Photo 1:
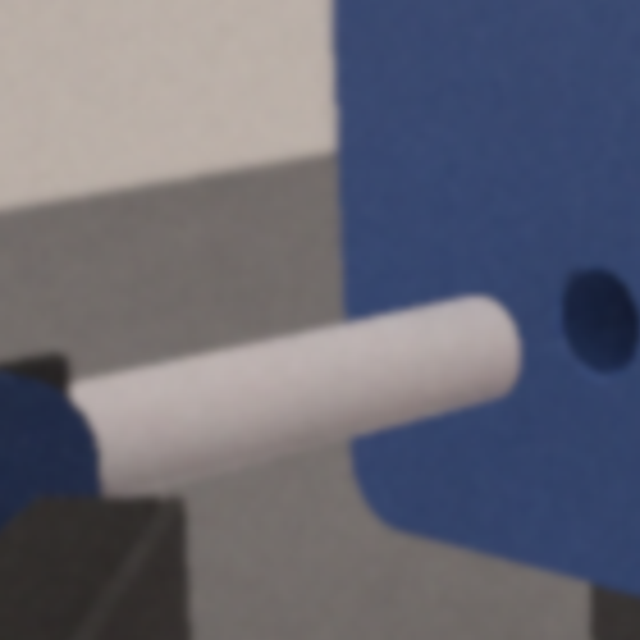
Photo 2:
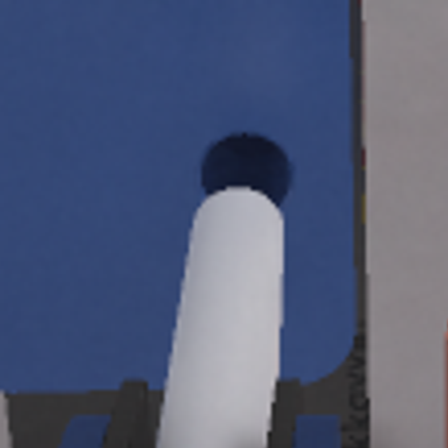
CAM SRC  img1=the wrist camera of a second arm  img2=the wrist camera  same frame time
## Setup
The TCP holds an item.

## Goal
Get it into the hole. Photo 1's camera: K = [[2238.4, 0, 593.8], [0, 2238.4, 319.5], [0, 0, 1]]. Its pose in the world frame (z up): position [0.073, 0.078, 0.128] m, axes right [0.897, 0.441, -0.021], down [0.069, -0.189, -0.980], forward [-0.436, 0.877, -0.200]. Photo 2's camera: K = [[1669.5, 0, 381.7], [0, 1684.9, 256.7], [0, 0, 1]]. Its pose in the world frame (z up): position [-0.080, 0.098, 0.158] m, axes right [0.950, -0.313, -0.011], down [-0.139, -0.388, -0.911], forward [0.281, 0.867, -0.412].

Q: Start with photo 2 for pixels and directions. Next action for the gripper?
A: It's lined up and straight, so guide it straight in.
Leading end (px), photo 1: x=482, y=347
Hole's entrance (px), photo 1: x=596, y=323
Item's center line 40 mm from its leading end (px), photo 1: x=174, y=422
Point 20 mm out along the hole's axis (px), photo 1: x=466, y=354
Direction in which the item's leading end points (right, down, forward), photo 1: [0.67, -0.16, 0.72]
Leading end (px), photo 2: x=238, y=230
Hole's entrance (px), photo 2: x=245, y=178
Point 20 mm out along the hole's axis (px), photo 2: x=239, y=241
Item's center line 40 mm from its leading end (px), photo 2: x=222, y=393
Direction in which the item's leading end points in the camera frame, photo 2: [-0.04, -0.41, 0.91]
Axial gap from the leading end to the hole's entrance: 1.75 cm
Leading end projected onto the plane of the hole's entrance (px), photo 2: x=244, y=176
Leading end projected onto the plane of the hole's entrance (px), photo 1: x=594, y=320
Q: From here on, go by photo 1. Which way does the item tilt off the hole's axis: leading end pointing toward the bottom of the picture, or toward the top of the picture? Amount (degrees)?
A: 0°
